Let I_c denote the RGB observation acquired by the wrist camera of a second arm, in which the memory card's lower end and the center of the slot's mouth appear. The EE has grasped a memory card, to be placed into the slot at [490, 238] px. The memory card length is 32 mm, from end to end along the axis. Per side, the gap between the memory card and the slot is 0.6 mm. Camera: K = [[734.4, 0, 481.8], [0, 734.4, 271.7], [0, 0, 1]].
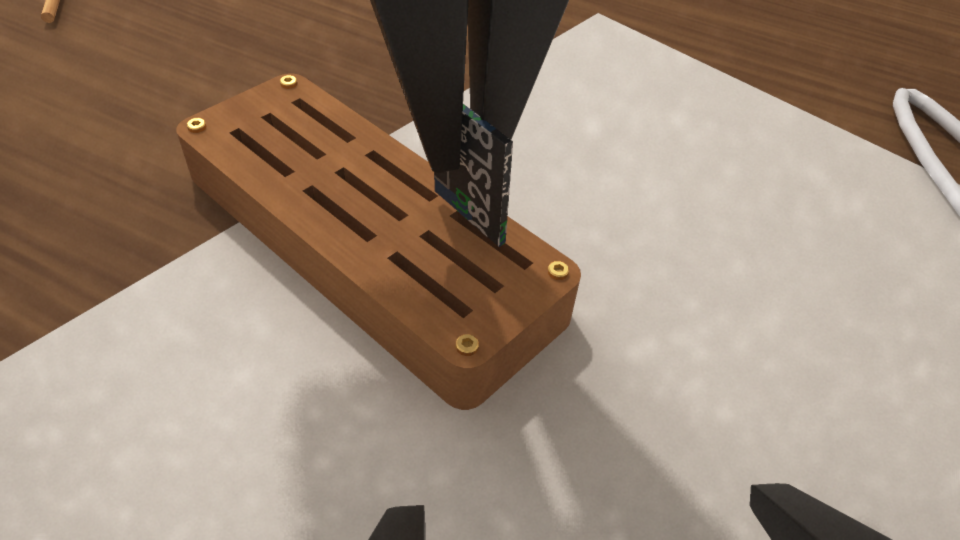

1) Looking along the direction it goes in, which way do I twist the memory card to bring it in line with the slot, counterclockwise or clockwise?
Twist it 5° counterclockwise.
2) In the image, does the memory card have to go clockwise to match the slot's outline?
No.
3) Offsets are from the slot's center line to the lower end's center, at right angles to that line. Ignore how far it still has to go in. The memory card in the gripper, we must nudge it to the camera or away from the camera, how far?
To the camera, 4.1 mm.
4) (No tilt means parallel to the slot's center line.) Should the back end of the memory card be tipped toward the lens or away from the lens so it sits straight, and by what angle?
Away from the lens, 3°
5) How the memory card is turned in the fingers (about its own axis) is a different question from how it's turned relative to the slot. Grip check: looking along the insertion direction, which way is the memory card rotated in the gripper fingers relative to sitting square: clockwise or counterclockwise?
Counterclockwise
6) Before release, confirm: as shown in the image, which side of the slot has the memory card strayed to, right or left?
Left
